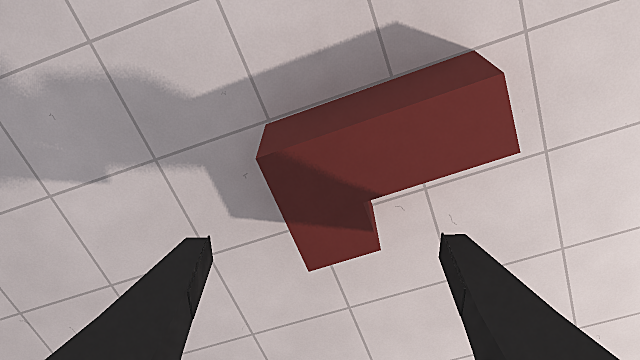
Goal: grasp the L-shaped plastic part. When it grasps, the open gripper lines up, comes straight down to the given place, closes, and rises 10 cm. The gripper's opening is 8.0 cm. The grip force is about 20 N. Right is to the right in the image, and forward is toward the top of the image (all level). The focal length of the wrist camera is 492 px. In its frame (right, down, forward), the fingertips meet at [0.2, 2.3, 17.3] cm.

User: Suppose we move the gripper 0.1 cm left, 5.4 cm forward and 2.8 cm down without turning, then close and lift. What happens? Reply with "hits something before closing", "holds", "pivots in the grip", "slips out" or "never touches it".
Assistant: hits something before closing
